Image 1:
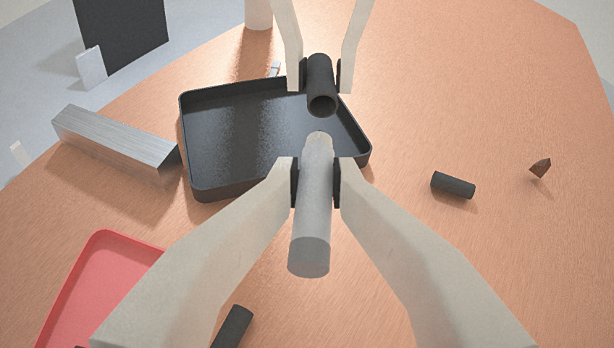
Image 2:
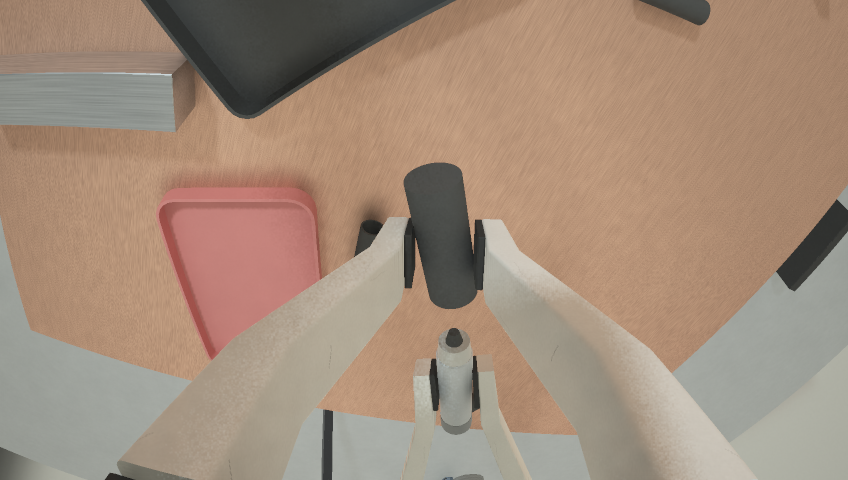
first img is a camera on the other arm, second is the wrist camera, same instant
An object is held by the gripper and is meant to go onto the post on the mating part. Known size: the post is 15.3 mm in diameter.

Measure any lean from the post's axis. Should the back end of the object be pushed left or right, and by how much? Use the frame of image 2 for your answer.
Right, 5.9°
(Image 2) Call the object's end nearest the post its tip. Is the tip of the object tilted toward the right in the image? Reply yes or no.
yes
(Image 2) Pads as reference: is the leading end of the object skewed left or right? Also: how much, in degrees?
right, 9.0 deg
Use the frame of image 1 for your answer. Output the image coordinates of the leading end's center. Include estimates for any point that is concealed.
(322, 106)
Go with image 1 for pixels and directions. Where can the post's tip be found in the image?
(319, 133)
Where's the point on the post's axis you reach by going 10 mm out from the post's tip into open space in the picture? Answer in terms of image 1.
(320, 121)
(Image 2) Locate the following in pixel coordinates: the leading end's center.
(453, 291)
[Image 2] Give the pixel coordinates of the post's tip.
(453, 331)
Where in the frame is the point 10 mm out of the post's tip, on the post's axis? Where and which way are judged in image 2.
(453, 316)
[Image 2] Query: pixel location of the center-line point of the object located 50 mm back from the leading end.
(433, 181)
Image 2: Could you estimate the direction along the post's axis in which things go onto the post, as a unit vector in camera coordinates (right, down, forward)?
[0.05, 0.78, 0.63]
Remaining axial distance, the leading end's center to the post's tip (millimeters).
24.7 mm
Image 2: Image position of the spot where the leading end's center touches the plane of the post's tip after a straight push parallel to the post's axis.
(454, 331)
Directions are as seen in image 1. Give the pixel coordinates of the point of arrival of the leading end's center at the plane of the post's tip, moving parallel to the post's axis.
(320, 133)
